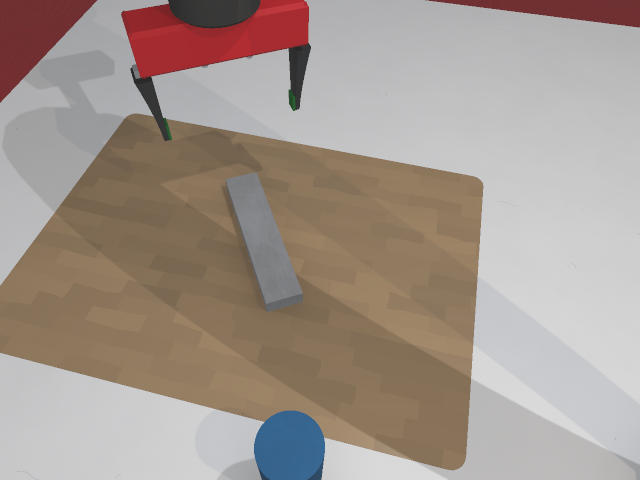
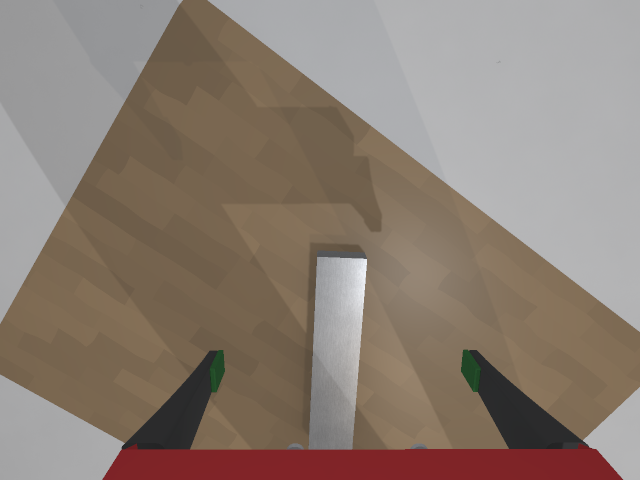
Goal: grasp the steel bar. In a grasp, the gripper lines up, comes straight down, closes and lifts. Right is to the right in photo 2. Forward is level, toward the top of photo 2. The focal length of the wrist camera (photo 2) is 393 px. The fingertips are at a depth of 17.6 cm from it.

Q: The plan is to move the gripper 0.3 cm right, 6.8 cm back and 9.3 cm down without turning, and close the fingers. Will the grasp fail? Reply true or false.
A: false

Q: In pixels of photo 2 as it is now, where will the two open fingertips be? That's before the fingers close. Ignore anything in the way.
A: (265, 372) and (412, 372)

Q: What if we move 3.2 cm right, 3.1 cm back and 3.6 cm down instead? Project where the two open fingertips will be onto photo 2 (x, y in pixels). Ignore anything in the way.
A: (300, 373) and (490, 373)

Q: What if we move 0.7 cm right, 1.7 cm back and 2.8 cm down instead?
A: (251, 360) and (452, 360)

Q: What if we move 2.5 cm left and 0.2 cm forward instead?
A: (168, 356) and (406, 356)

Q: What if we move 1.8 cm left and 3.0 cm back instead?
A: (190, 417) and (417, 417)

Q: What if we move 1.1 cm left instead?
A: (200, 360) and (437, 360)

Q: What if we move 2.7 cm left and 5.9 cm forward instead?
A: (148, 231) and (407, 231)

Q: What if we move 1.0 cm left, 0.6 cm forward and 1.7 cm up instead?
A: (188, 370) and (453, 369)

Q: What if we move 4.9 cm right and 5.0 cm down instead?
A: (330, 312) and (516, 312)
